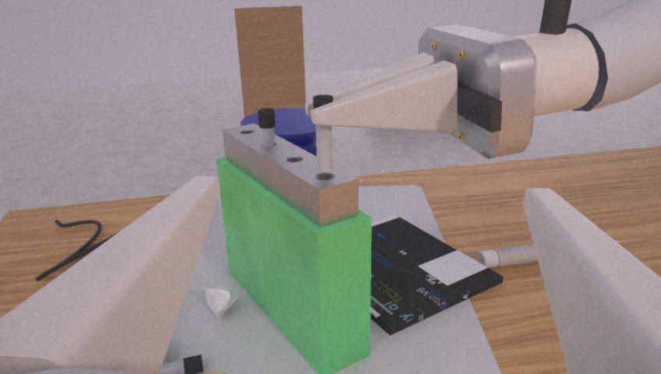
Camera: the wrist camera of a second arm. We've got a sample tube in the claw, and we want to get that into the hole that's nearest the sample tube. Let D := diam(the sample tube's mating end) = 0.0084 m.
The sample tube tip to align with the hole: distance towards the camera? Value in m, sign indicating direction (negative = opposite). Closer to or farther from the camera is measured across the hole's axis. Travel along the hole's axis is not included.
0.0001
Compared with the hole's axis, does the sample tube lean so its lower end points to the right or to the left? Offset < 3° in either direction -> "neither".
neither
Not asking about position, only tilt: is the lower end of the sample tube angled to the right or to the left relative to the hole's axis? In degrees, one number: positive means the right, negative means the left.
0
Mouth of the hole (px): (324, 176)
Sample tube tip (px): (325, 170)
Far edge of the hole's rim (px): (324, 173)
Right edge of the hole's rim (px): (333, 176)
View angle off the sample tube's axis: 69°
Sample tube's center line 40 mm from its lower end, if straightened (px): (323, 98)
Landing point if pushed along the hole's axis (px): (325, 176)
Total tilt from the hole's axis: 0°
